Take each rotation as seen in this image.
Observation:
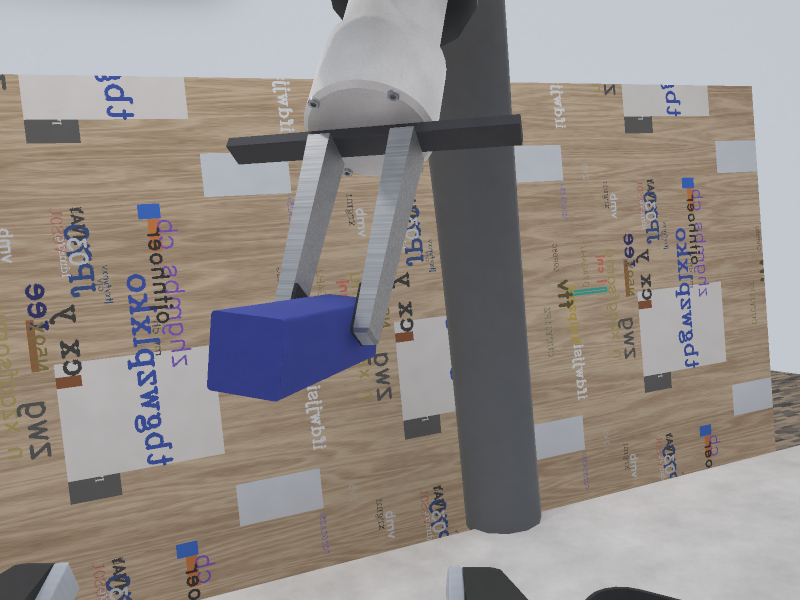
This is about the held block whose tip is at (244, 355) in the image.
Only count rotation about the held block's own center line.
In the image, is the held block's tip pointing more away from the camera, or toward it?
toward

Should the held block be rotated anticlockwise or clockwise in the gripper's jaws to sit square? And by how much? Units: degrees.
anticlockwise, 6 degrees
